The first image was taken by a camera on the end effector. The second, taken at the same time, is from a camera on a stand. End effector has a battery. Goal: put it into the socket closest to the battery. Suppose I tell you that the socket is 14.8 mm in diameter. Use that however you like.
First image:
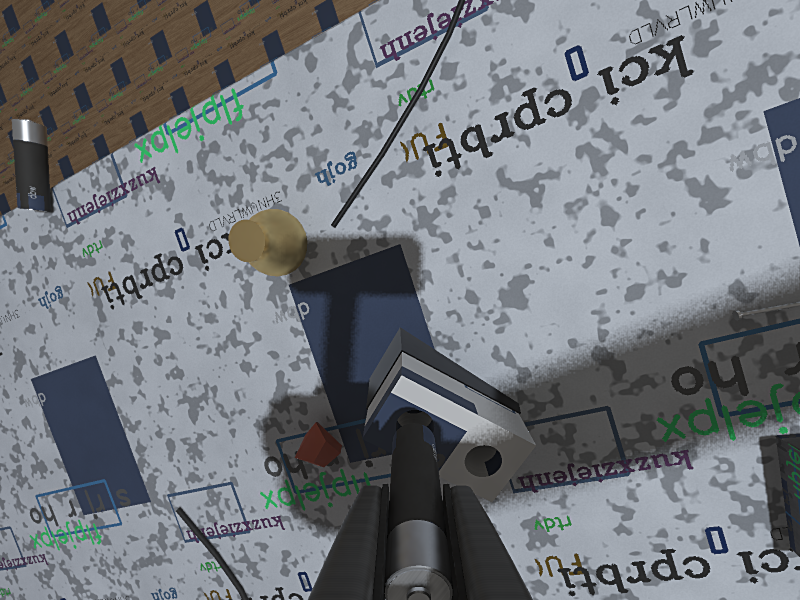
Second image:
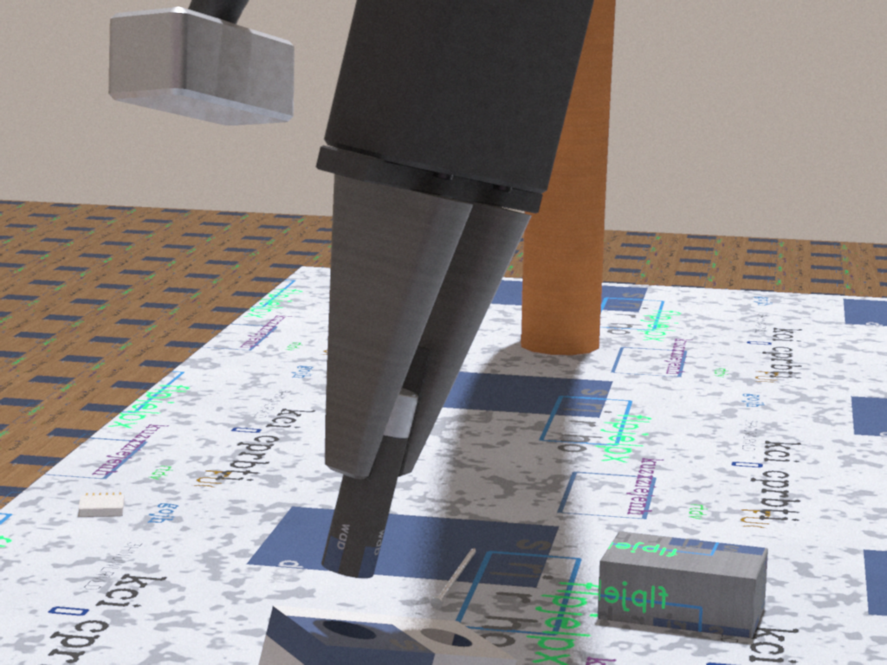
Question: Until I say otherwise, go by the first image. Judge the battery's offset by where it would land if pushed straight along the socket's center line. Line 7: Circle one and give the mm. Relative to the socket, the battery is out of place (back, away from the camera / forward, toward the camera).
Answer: Forward, toward the camera, 4.6 mm
